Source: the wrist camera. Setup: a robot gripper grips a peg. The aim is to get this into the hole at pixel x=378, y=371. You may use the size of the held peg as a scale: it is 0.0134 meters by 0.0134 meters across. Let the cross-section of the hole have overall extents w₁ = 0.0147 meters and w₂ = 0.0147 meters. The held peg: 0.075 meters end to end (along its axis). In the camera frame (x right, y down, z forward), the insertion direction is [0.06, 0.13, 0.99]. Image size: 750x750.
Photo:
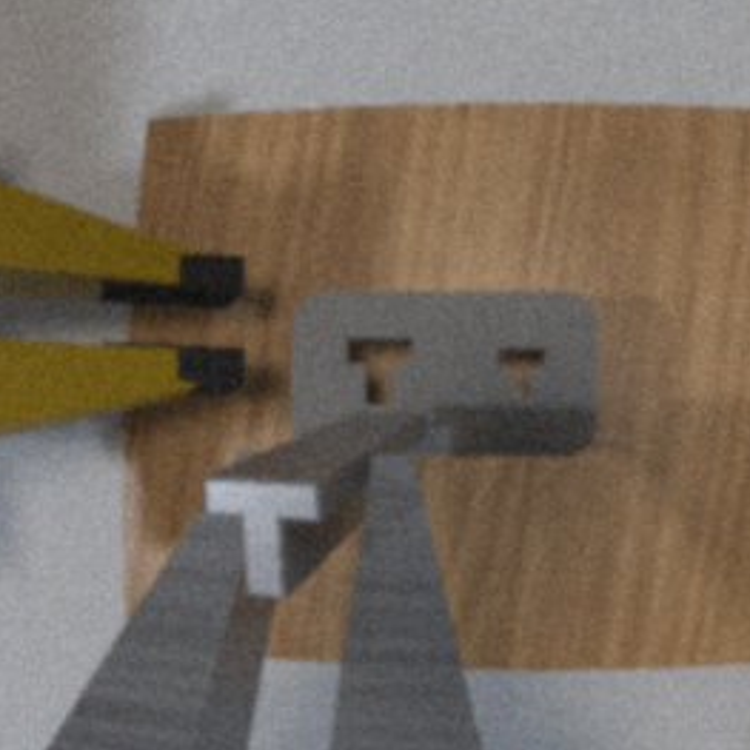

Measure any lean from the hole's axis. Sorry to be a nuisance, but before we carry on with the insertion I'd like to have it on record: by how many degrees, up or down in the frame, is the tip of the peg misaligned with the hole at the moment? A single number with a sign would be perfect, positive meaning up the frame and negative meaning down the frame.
+7°

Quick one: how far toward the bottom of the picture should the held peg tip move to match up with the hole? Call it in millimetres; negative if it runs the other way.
-15.9

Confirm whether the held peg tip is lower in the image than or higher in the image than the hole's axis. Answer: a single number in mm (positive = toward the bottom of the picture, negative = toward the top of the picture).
15.9

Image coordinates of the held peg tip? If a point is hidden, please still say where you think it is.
[392, 445]

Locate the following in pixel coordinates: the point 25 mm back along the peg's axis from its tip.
[364, 465]

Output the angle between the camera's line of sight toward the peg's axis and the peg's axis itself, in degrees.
14 degrees

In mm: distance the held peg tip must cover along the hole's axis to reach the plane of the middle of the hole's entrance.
Hard to tell from nearly end-on: probably 9 to 28 mm. A look from the side would settle it.

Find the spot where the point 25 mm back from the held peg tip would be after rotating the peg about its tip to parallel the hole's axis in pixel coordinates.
[369, 447]

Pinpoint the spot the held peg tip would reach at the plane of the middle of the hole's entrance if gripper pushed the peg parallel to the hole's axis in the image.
[404, 444]
